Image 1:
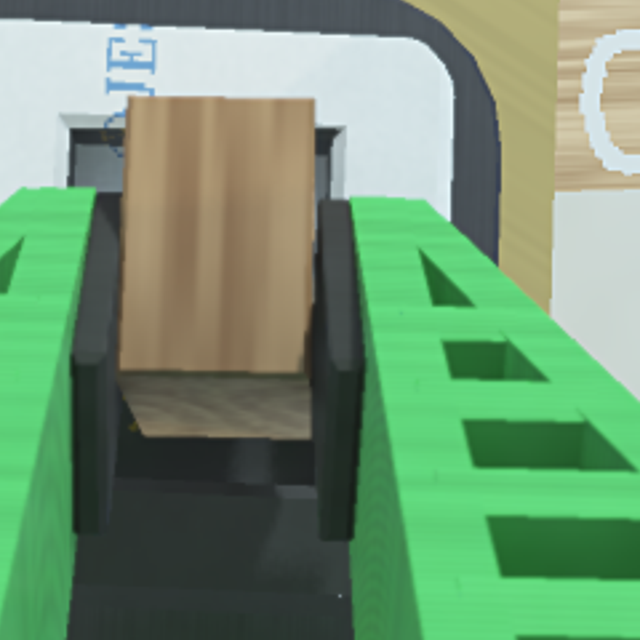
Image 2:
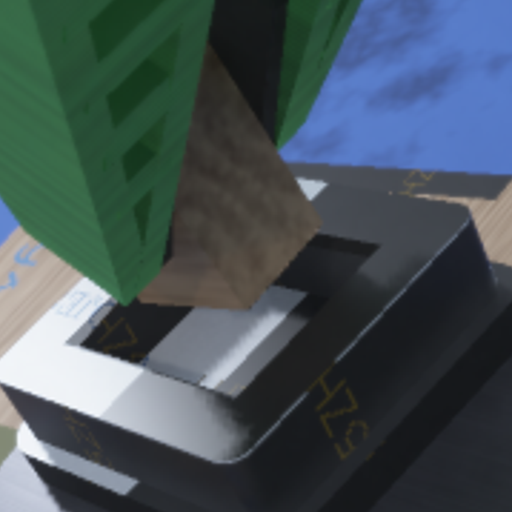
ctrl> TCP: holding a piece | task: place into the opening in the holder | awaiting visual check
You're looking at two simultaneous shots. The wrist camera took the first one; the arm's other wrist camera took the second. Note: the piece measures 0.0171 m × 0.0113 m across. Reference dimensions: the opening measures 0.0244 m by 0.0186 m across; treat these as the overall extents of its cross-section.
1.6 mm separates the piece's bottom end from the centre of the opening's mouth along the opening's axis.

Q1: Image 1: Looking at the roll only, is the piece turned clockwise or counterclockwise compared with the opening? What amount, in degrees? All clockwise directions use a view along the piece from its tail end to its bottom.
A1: counterclockwise, 1 deg
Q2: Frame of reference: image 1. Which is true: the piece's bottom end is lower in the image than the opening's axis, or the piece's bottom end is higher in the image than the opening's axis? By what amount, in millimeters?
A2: lower, 0.9 mm
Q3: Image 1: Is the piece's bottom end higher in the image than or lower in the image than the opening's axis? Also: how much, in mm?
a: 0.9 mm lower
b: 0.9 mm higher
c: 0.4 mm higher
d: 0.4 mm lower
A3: a
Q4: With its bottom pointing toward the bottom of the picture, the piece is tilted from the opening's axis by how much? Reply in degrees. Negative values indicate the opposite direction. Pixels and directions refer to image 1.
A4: 8
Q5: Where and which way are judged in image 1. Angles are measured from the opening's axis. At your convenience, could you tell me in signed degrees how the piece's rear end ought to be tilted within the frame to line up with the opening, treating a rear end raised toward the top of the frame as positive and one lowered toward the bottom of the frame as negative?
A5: -8°
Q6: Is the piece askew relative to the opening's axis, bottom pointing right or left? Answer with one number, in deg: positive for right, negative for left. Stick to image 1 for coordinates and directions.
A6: 3
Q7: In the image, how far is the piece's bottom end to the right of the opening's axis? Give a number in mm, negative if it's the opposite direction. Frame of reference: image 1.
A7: 2.6
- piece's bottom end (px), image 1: (230, 315)
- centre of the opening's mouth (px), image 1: (193, 304)
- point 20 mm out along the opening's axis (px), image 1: (190, 272)
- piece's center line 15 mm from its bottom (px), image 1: (220, 258)
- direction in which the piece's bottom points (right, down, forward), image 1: [0.03, 0.24, 0.97]
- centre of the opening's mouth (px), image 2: (214, 297)
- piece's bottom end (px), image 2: (230, 267)
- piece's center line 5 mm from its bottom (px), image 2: (202, 225)
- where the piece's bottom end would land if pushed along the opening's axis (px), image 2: (237, 280)
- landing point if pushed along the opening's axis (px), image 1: (230, 317)
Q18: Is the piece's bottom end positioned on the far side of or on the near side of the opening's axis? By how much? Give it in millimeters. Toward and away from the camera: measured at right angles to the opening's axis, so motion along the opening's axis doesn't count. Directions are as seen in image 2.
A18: far side, 0.6 mm
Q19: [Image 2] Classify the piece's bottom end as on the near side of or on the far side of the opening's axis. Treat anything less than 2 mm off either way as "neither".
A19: neither
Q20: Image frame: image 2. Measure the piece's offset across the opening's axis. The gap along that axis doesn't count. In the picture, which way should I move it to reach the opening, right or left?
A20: left
